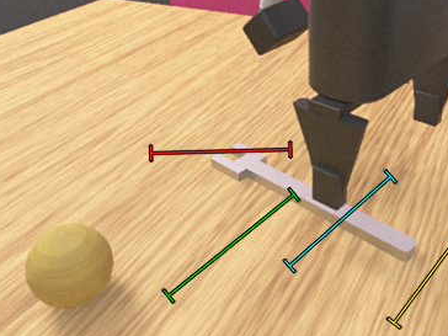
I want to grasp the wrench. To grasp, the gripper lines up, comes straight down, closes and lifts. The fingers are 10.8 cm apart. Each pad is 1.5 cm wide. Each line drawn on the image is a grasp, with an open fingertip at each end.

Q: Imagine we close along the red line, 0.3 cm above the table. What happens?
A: A finger catches its edge, and pushes it aside.
